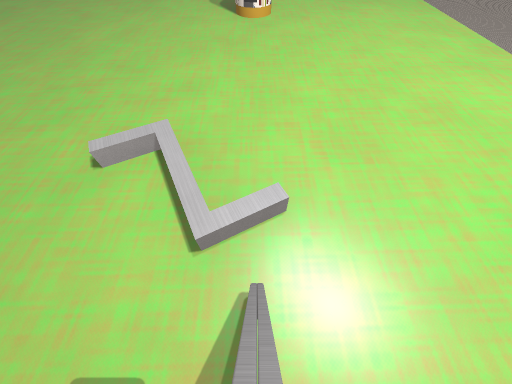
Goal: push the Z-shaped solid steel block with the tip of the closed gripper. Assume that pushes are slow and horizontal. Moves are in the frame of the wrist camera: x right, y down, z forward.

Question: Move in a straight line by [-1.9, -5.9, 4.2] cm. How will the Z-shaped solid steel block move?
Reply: It slides, and turns counterclockwise by about 15° (seen from above).
